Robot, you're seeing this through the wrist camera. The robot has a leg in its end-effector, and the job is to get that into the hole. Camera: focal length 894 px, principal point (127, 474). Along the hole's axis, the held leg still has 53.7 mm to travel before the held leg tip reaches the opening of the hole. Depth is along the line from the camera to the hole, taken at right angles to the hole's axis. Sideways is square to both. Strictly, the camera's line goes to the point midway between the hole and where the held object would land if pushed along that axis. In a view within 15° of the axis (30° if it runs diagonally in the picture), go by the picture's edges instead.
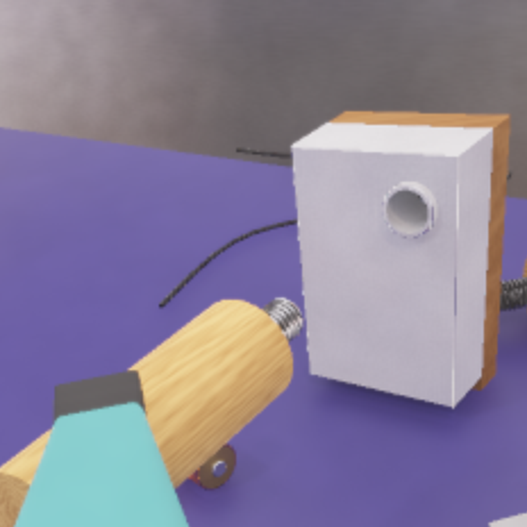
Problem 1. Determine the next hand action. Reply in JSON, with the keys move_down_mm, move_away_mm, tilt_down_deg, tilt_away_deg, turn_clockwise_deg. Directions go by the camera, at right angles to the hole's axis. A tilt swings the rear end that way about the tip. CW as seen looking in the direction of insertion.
{"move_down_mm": -1.3, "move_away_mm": -3.8, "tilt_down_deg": 0, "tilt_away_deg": 1, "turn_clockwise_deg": 0}
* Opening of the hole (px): (407, 212)
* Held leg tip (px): (285, 317)
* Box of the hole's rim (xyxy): [386, 190, 428, 233]
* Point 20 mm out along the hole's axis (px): (367, 243)
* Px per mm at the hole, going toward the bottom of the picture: 3.9
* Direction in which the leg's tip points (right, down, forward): [0.64, -0.55, 0.54]
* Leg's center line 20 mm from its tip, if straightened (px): (234, 358)
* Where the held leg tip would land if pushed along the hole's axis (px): (399, 224)
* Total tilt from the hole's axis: 0.7°
